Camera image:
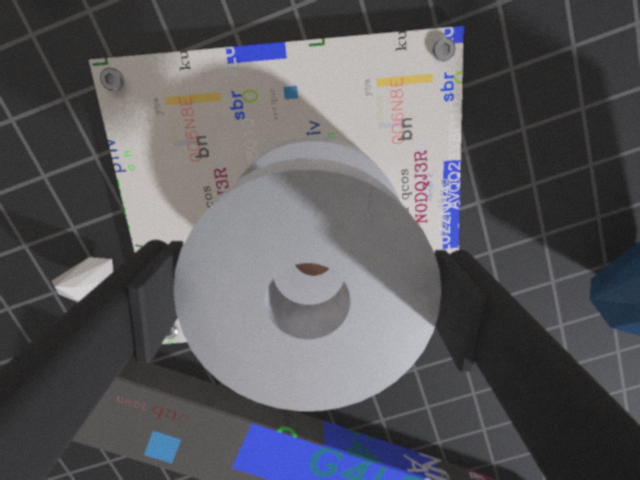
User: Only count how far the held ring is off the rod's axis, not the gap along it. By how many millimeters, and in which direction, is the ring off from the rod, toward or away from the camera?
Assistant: 1.0 mm away from the camera
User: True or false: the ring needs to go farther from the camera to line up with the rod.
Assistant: False
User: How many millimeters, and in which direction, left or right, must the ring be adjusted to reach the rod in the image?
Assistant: 0.9 mm, right
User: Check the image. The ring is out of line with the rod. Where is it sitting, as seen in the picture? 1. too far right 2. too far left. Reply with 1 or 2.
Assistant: 2
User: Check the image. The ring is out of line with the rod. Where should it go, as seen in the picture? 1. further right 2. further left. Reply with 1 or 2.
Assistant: 1
